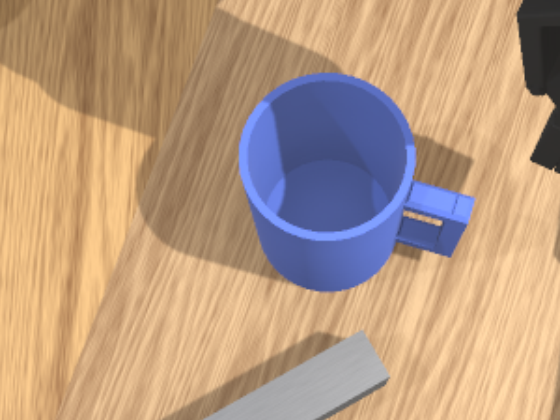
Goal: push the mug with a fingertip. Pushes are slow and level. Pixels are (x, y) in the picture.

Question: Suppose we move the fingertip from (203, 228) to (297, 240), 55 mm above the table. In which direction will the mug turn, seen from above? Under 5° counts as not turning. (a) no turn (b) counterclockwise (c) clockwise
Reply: b
